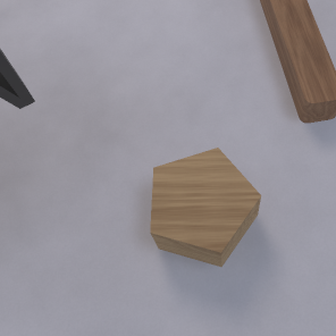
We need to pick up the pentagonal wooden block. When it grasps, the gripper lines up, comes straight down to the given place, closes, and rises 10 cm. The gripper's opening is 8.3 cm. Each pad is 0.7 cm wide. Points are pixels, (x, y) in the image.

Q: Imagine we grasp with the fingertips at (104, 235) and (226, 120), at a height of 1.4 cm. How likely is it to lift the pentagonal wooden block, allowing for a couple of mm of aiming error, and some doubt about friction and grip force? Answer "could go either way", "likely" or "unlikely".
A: unlikely
